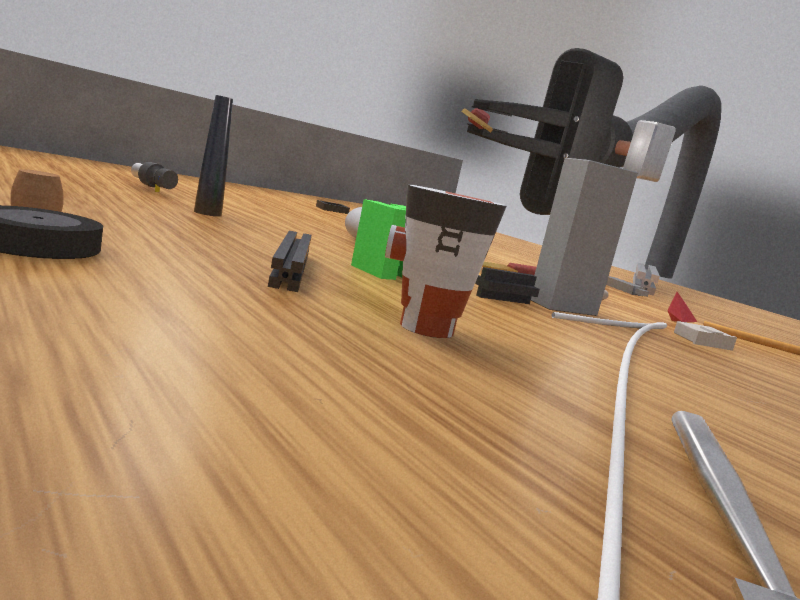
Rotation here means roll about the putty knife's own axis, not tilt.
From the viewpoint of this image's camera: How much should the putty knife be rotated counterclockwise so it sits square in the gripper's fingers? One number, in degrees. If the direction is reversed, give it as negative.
+22.0
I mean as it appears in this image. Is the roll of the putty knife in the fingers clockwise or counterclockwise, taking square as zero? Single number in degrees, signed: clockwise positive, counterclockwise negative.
+22.0
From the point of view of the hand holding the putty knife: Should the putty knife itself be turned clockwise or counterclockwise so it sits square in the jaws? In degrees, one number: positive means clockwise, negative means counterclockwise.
+22.0
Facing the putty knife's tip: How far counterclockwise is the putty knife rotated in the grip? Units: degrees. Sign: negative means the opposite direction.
-22.0
